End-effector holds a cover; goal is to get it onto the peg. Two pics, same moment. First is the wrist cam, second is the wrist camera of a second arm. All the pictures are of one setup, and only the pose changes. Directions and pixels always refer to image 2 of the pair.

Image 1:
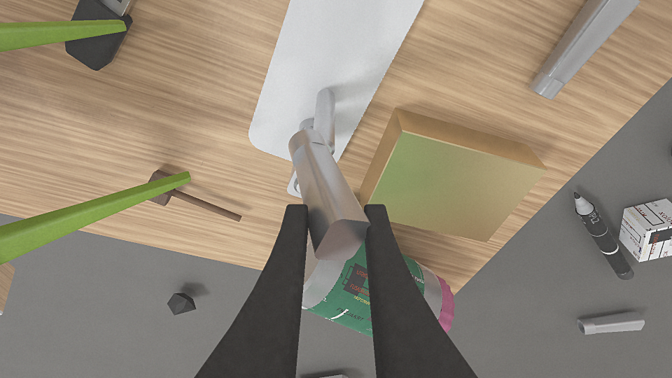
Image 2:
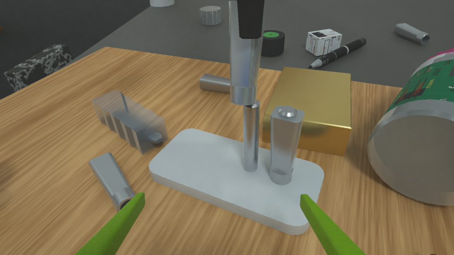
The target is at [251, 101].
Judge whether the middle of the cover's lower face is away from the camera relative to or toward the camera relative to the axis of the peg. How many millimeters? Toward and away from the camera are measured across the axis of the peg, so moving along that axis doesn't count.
Toward, 6 mm
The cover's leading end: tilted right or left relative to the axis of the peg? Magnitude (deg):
Left, 3°
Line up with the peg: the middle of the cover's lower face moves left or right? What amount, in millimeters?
Right, 4 mm
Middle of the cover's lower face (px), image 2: [242, 101]
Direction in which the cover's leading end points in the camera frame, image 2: [-0.03, 0.93, 0.36]

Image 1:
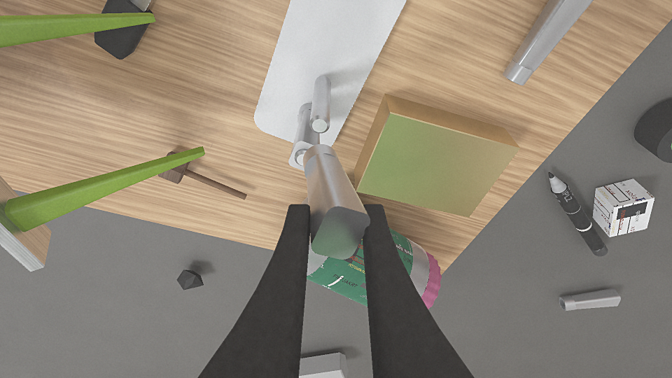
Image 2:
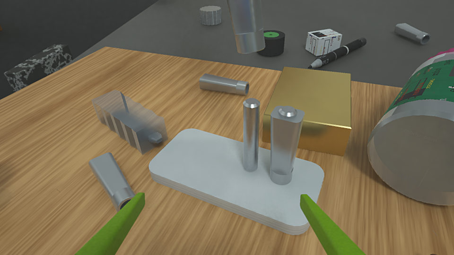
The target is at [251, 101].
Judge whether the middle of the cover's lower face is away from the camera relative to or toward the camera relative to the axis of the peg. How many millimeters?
Away, 1 mm
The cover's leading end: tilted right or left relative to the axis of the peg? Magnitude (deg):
Right, 9°
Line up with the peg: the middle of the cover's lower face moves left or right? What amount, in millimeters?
0 mm
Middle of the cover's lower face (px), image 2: [251, 49]
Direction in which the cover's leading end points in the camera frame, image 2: [0.19, 0.87, 0.45]
